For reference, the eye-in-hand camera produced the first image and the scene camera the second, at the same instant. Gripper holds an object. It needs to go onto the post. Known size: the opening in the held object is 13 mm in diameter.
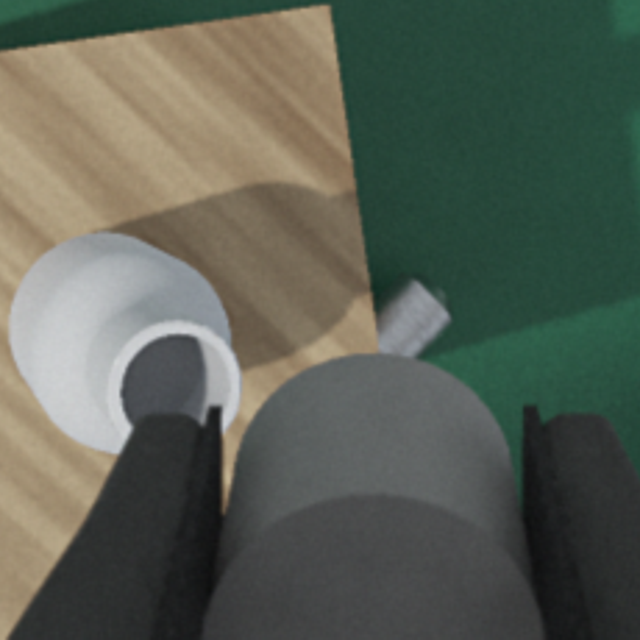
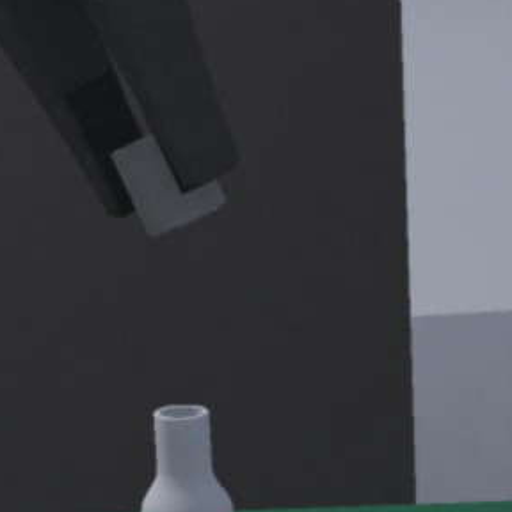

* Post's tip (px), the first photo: [175, 389]
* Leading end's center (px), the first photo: [373, 485]
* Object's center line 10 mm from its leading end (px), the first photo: [373, 569]
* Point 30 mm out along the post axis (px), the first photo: [264, 468]
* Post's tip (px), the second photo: [181, 412]
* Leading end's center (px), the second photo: [187, 219]
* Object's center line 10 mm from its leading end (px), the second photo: [166, 174]
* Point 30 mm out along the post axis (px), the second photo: [172, 271]
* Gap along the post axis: 41 mm
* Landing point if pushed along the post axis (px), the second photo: [198, 413]
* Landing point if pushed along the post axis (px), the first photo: [222, 374]

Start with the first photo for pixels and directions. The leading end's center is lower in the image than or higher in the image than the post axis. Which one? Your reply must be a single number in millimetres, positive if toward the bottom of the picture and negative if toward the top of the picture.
-1

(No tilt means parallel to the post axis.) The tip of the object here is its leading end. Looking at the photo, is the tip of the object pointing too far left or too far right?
It's pointing too far right.

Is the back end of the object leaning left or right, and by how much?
Left, 17.1°

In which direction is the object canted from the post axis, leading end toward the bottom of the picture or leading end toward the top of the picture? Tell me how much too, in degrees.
12.3 degrees up

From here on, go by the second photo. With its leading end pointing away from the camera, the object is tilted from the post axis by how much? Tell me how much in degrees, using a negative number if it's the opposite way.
-2.7
